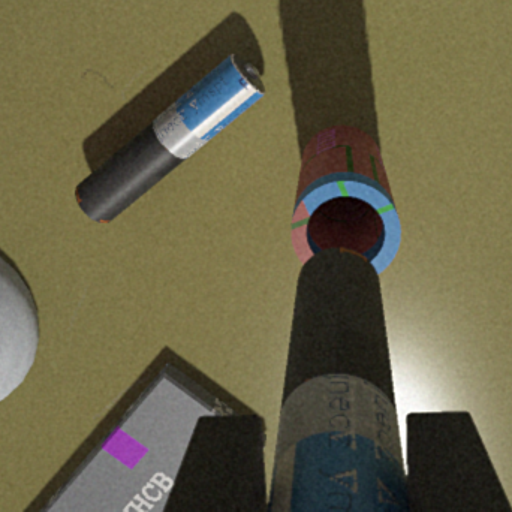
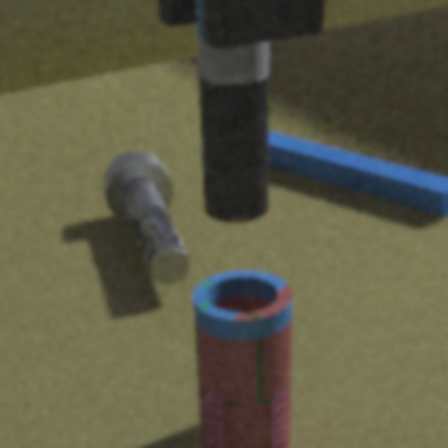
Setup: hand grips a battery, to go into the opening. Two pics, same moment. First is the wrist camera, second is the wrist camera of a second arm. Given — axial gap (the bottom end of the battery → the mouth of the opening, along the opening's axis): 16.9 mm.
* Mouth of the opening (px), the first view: (345, 233)
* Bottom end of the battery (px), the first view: (338, 284)
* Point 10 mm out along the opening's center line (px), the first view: (347, 266)
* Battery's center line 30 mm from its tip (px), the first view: (339, 508)
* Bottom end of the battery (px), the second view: (236, 210)
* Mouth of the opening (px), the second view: (242, 294)
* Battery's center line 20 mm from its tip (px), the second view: (233, 89)
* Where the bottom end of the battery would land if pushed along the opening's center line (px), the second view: (238, 299)
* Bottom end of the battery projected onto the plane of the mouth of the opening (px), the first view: (337, 224)
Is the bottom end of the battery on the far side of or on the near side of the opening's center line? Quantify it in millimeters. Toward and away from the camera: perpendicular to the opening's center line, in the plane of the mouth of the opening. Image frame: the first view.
Near side, 1.4 mm
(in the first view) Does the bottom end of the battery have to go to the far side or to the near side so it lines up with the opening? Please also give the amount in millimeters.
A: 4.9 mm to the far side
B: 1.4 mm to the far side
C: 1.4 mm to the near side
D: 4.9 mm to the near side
B
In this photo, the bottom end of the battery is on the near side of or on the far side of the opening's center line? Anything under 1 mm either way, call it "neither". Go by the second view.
Near side
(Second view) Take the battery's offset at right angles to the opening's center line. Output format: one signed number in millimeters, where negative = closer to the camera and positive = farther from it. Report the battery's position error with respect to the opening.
-1.8
